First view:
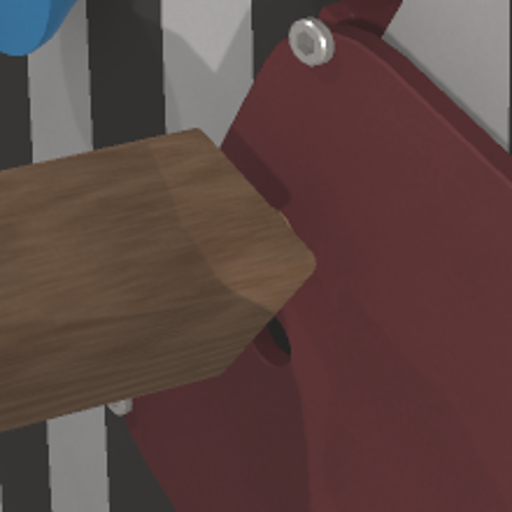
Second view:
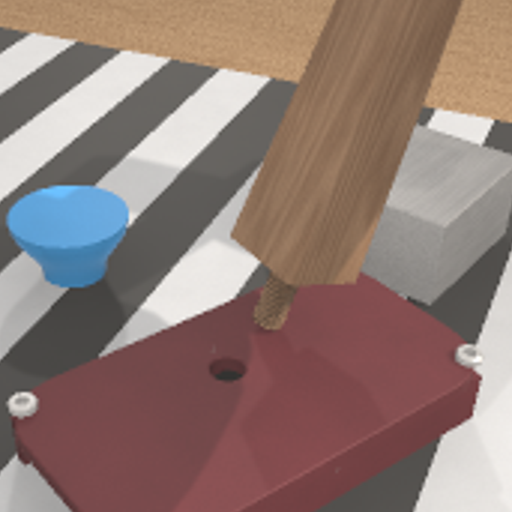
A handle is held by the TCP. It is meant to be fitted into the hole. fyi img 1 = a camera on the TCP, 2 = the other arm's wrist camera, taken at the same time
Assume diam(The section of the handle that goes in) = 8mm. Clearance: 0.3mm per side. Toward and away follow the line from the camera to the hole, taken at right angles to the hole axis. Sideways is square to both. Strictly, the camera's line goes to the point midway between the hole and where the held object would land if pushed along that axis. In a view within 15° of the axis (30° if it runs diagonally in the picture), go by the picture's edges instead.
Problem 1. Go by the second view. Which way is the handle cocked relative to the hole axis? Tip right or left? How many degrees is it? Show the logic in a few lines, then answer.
Tip at (266, 322)
50 mm back along its center line: (346, 131)
If it were straight, that would be at (276, 133)
The difference has a component of 71.9 px right
At about 4.62 px/mm, that's 71.9 / 4.62 = 15.6 mm
Its rear end leans asin(15.6 / 50) = 18° that way, so its tip points left
Answer: 18° left
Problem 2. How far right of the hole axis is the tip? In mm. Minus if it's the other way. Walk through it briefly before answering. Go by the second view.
Tip at (266, 322), hole at (227, 368)
Gap along the axis ≈ 1.5 mm
Pushed straight in, it lands at (266, 326)
Its miss has a component of 37.4 px right
Scale that way ≈ 4.15 px/mm
Offset = 37.4 / 4.15 = 9.0 mm
Answer: 9.0
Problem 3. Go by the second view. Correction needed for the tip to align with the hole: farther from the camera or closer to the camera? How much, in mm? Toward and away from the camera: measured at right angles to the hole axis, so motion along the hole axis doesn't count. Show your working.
The second view: tip at (266, 322), hole at (227, 368)
The first view: tip at (270, 233), hole at (267, 337)
Let g be the gap along the axis, d the offset away from the second view's camera, and s the offset to the right in the second view
s ≈ 9.0 mm
In the second view it looks 11.5 mm out along the axis: 0.77 g + 0.64 d - 0.02 s = 11.5
In the first view it looks -11.9 mm across the axis (down is positive): -0.93 d + 0.38 s = -11.9
Solving: g = 1.5 mm, d = 16.5 mm
Answer: 16.5 mm closer
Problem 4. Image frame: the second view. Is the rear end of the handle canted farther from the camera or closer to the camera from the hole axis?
Farther
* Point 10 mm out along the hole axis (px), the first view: (218, 361)
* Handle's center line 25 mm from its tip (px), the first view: (175, 256)
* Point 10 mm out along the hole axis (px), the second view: (228, 334)
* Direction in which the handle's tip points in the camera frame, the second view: [-0.33, 0.81, 0.48]
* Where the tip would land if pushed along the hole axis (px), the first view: (277, 230)
